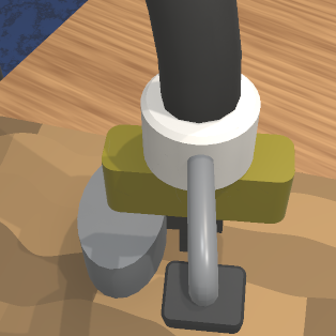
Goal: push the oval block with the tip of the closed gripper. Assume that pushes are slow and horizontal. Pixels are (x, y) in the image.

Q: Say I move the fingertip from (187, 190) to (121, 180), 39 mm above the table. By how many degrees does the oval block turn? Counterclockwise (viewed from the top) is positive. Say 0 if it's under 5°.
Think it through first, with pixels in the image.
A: In the image, it goes mostly left.
The center of mass is at (124, 223). Projected to the push's height, it's at (122, 210).
The push's line passes above the center of mass.
Pushing left, above the center of mass, turns it counterclockwise.
Answer: 38
